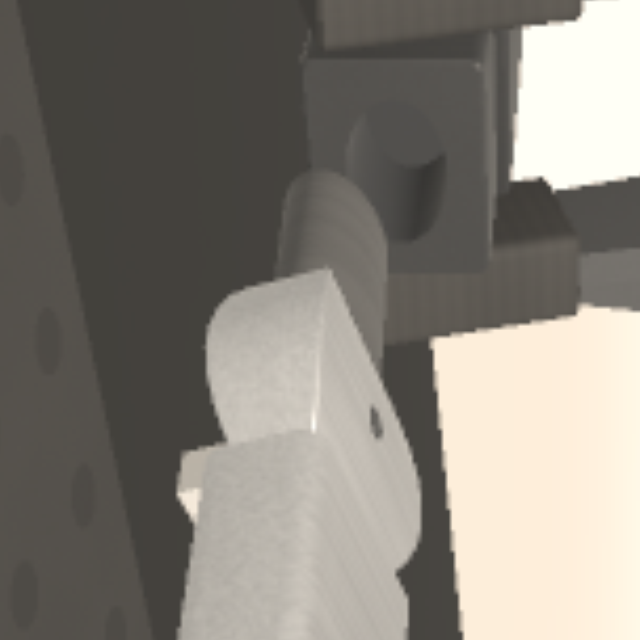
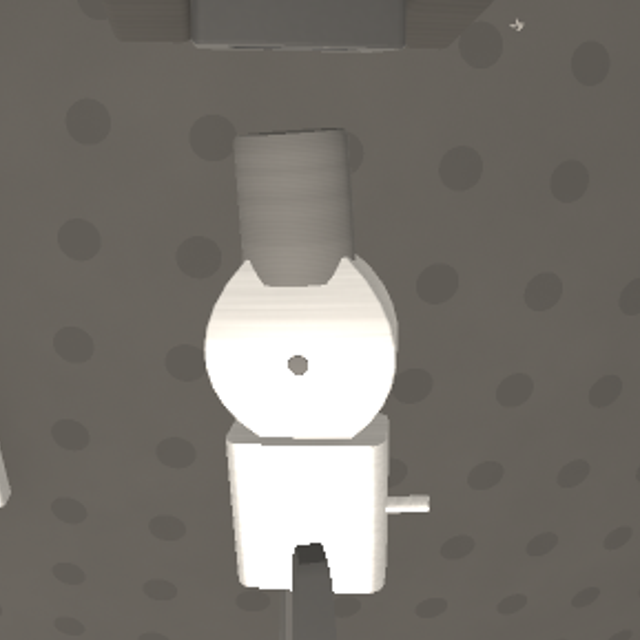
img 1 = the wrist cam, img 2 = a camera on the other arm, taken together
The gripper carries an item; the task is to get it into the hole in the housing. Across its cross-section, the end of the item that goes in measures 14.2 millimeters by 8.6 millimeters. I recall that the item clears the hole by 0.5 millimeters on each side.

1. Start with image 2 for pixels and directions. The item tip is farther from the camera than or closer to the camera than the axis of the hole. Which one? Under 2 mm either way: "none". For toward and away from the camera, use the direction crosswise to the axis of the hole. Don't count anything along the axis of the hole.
farther
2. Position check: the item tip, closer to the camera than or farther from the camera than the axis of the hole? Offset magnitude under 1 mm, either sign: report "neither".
farther
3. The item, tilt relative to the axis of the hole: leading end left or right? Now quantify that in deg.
left, 6°
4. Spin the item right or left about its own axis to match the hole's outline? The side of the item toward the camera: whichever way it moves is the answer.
right
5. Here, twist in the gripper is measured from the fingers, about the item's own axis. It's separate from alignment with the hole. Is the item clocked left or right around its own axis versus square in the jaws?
left
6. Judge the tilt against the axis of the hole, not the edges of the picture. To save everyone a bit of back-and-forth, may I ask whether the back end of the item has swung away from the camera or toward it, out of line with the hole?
Toward
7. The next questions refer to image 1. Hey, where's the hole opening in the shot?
[396, 172]
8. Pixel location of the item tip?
[336, 230]
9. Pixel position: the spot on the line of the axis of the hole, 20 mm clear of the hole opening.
[377, 284]
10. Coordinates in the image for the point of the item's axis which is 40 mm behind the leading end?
[309, 537]
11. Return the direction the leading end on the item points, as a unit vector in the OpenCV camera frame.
[-0.01, -0.70, 0.71]
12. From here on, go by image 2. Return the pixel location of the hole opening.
[292, 48]
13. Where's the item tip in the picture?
[289, 132]
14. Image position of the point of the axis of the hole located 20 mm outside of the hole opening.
[288, 219]
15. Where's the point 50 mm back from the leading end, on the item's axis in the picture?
[310, 490]
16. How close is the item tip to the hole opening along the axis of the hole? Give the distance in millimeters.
10.1 mm
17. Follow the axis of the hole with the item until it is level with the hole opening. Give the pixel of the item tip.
[291, 49]
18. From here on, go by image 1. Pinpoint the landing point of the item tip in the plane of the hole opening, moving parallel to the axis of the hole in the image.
[348, 176]
